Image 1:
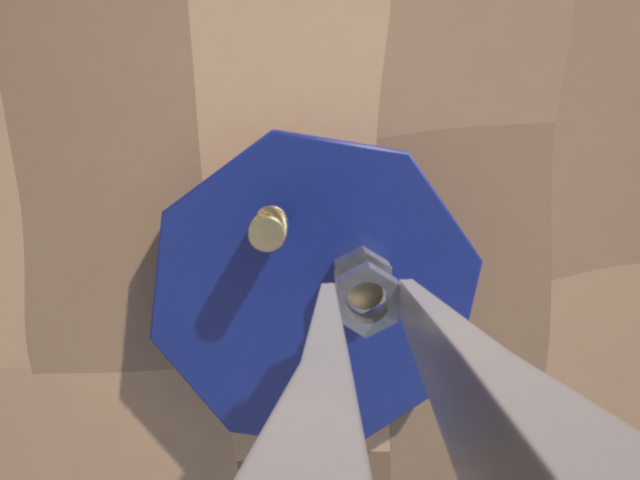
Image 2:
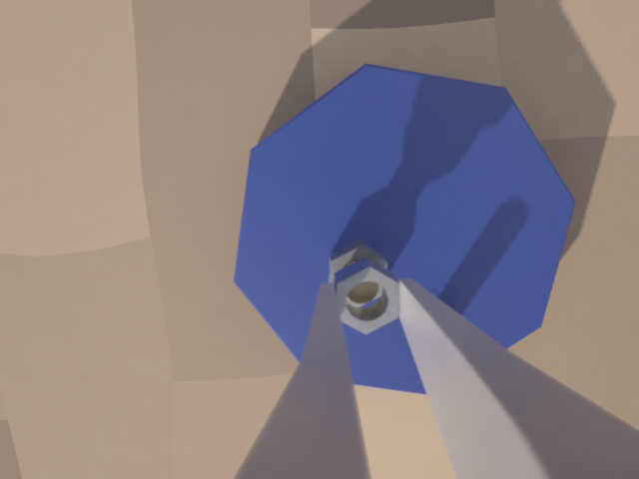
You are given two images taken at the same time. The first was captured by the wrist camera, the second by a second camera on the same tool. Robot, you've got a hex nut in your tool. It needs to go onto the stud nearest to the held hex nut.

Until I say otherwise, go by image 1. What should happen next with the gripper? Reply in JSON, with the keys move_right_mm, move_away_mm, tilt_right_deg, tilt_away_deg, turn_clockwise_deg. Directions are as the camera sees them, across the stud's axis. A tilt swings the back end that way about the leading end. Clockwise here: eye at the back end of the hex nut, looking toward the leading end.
{"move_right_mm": 0.2, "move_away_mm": 0.1, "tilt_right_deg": 2, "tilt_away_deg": 4, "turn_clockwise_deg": 0}
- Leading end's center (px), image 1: (365, 294)
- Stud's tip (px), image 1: (366, 293)
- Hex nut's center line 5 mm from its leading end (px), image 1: (367, 300)
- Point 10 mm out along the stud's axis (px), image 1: (371, 309)
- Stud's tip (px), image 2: (361, 287)
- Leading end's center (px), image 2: (362, 289)
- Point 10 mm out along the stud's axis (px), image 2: (366, 303)
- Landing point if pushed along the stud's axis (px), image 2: (362, 288)
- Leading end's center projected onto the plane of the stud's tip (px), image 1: (365, 293)
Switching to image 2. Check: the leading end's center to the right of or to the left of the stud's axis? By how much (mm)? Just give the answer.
0 mm
